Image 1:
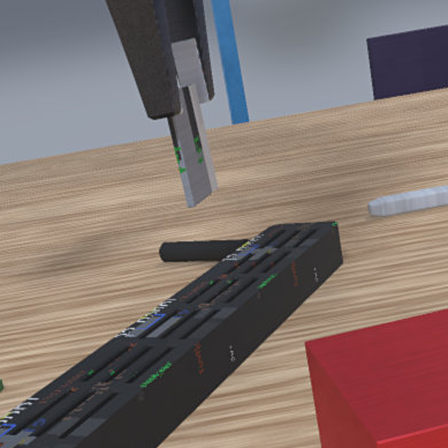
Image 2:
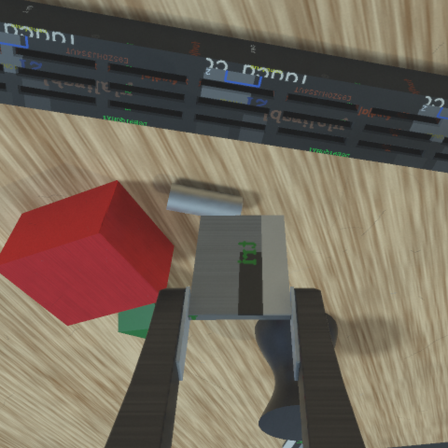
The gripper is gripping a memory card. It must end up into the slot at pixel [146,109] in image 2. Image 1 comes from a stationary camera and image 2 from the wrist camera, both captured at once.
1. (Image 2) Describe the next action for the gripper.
Tilt the memory card's rear end 2.7° farther from the camera, pivoting on its leading end. Turn it 10.9° clockwise, as seen from its rear end. Shift the memory card 35.3 mm left and 4.7 mm closer to the camera. Then push it straight in.
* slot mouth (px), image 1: x=150, y=362
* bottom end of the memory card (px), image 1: x=203, y=197
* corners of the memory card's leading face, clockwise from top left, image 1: x=188, y=208, x=212, y=189, x=218, y=188, x=195, y=207
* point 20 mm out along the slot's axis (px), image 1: x=136, y=293
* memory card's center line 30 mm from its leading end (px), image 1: x=180, y=95
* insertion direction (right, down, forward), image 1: [0.16, 0.95, 0.28]
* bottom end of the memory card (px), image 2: x=242, y=217
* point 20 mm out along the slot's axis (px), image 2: x=133, y=147
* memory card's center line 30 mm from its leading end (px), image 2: x=239, y=310
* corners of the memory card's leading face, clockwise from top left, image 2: x=200, y=214, x=283, y=214, x=283, y=219, x=201, y=220
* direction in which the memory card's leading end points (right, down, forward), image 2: [0.00, -0.56, 0.83]
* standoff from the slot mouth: 36.7 mm
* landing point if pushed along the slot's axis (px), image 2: x=245, y=138
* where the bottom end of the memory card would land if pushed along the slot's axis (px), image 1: x=225, y=314

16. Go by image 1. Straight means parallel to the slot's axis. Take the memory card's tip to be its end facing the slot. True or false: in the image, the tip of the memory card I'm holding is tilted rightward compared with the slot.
True

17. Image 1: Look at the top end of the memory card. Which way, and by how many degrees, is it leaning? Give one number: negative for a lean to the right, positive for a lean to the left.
+2.2°

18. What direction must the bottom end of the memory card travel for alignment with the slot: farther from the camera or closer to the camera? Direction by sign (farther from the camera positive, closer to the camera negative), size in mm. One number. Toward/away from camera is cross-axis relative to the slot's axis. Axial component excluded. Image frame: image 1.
-26.6
